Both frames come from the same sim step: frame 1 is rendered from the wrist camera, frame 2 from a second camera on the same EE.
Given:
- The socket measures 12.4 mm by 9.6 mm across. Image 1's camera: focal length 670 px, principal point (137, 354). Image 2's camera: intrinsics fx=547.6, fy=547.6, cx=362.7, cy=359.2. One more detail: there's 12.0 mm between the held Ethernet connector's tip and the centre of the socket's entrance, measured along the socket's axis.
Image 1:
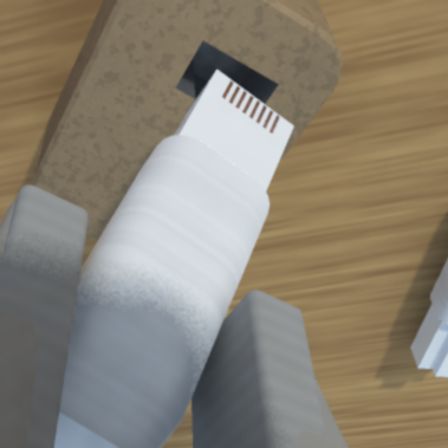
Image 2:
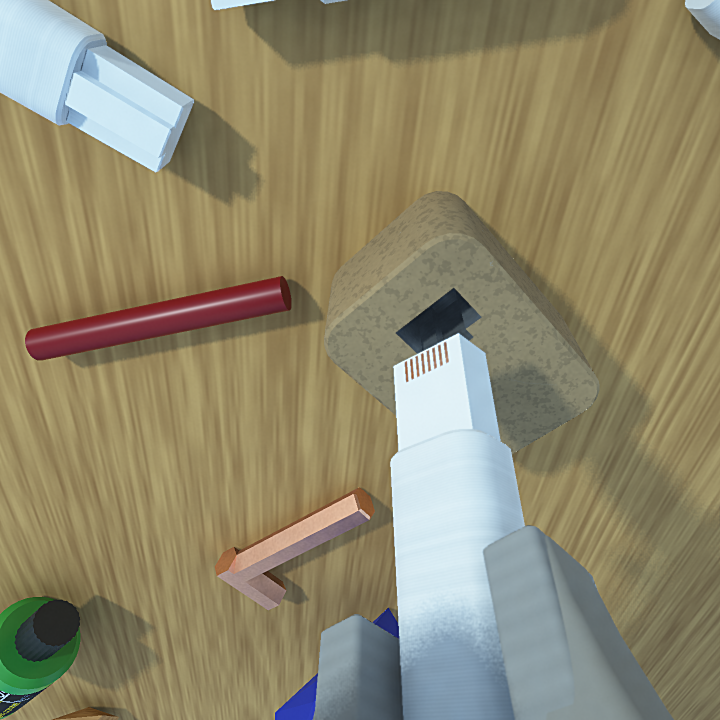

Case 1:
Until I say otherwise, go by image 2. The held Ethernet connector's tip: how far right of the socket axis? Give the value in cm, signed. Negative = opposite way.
-0.08

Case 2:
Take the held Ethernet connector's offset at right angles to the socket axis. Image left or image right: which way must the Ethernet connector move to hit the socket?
Image right

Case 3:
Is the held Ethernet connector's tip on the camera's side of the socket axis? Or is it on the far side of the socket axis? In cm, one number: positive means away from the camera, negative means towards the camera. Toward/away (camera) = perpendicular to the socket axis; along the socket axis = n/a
-0.17

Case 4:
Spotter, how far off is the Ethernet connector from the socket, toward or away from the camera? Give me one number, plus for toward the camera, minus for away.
+1.7 mm

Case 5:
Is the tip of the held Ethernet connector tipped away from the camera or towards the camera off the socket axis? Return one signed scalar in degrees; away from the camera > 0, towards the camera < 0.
-22

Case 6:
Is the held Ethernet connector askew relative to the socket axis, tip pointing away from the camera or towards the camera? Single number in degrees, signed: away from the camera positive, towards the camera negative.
-22
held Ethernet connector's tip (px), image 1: (241, 115)
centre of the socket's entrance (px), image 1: (226, 86)
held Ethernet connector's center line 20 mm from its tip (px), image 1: (188, 219)
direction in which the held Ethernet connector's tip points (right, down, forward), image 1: [0.37, -0.76, 0.53]
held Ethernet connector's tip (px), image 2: (438, 358)
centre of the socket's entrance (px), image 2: (438, 325)
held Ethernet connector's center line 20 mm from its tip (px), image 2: (453, 490)
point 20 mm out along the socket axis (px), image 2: (452, 400)
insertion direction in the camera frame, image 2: [0.02, -0.56, 0.83]
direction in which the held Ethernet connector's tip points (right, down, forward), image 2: [-0.02, -0.83, 0.56]
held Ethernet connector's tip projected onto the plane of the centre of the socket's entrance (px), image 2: (431, 317)
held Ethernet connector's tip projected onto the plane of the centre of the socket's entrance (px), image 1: (235, 74)

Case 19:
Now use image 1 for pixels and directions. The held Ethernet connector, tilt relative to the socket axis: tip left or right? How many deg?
22° right

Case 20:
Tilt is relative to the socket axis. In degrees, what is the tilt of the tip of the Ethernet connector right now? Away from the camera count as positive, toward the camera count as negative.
-4°

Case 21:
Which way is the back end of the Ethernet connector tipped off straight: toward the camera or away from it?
The back end is tipped away from the camera.
